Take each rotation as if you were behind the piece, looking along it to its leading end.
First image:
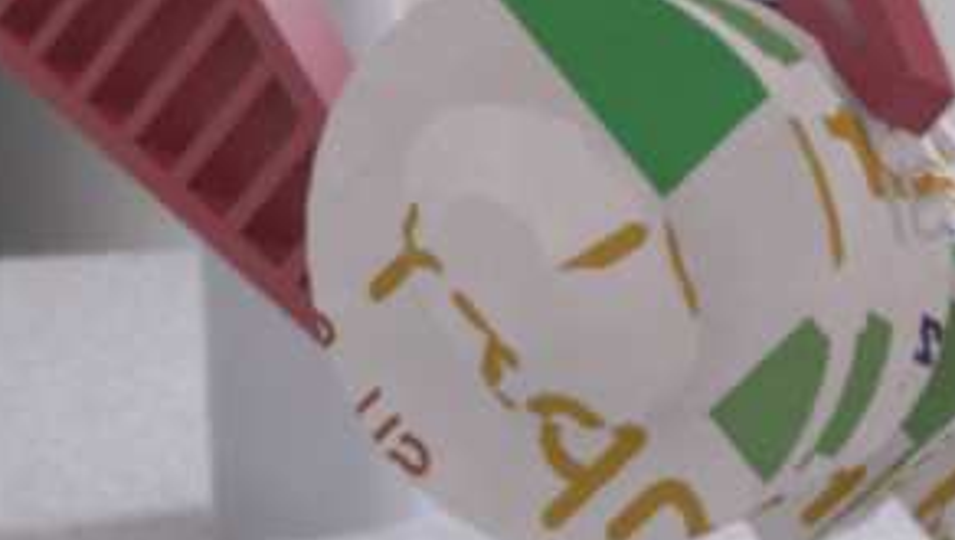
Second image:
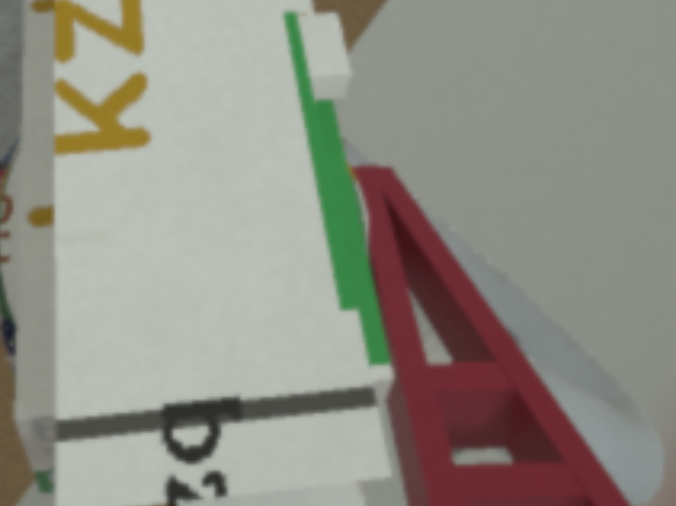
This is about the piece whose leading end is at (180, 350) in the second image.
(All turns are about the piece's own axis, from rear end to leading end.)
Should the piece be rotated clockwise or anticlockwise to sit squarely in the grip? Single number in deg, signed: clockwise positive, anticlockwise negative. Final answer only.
5
